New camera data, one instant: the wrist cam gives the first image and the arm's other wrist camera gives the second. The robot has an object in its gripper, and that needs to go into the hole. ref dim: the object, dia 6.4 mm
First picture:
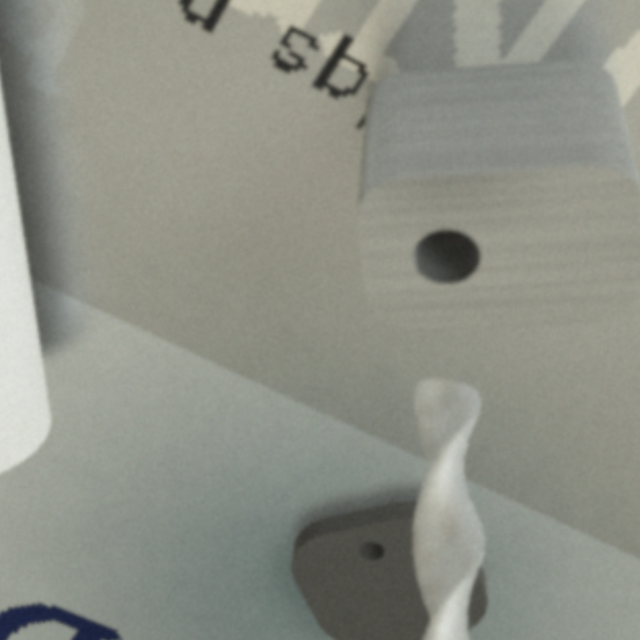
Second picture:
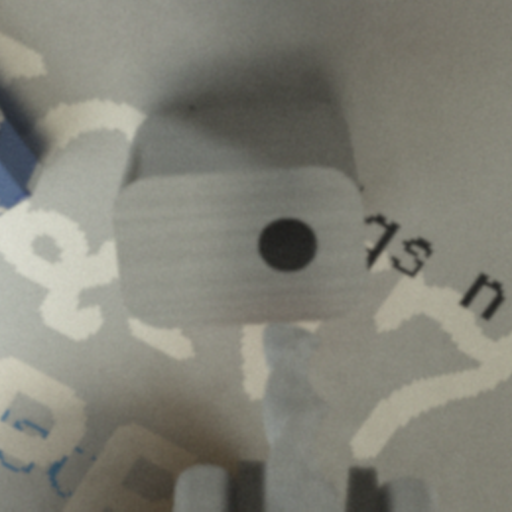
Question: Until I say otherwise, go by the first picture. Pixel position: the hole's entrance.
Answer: [446, 257]
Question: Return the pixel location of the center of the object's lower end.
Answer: [448, 390]
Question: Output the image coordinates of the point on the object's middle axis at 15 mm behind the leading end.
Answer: [448, 518]
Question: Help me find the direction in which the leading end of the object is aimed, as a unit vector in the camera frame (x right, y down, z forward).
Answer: [0.06, -0.67, 0.74]
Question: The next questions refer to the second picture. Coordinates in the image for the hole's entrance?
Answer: [287, 245]
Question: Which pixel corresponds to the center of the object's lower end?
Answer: [291, 336]
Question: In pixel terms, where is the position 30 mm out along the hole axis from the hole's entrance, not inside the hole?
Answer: [293, 373]
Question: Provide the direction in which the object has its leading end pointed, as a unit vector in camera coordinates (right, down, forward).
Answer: [0.06, -0.16, 0.99]
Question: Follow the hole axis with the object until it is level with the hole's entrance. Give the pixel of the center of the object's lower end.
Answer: [288, 246]
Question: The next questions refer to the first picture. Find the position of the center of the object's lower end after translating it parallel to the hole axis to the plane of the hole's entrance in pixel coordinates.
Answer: [446, 256]
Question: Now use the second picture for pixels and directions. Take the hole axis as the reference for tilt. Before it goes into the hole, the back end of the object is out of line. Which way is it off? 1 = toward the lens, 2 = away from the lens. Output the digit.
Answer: 1
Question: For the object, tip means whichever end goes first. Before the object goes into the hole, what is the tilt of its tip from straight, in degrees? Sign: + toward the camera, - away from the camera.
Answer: -7°
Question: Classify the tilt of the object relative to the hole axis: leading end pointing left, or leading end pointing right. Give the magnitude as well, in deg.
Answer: 0 deg
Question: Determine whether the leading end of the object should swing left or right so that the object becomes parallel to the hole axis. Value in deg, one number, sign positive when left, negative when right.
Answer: 0
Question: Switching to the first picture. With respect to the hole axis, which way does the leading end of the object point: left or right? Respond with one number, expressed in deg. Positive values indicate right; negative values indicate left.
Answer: 0
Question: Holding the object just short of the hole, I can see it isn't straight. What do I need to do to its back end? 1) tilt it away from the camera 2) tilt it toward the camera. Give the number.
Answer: 2
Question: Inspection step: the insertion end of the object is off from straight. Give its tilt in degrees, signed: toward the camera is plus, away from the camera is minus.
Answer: 7°
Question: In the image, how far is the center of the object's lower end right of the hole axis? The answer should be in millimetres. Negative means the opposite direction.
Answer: -0.1
